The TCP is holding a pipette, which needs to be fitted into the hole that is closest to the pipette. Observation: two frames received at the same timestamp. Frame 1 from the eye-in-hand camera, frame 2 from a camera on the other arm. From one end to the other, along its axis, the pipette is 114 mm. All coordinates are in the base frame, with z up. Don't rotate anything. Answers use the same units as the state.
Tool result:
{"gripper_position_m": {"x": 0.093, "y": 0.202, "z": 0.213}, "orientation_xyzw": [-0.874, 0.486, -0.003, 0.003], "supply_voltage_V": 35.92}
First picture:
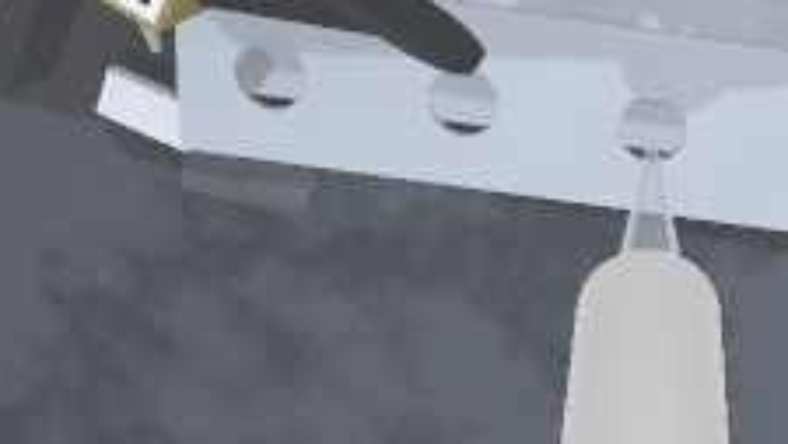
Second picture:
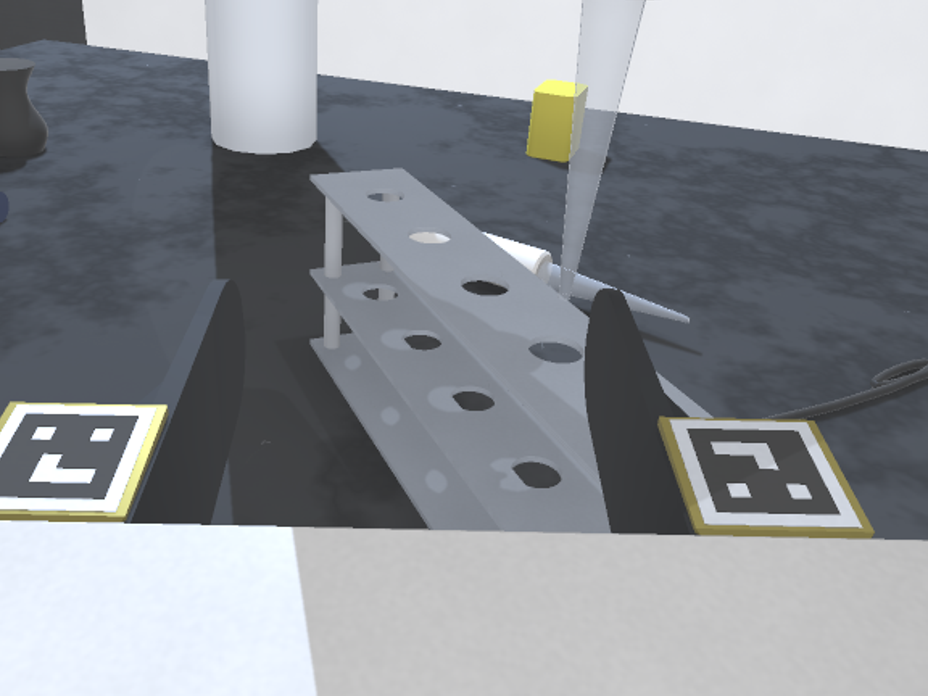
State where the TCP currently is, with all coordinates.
{"x": 0.093, "y": 0.202, "z": 0.213}
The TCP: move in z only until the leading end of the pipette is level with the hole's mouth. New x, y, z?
{"x": 0.093, "y": 0.202, "z": 0.202}
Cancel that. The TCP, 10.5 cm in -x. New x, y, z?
{"x": -0.012, "y": 0.202, "z": 0.213}
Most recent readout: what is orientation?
[-0.874, 0.486, -0.003, 0.003]
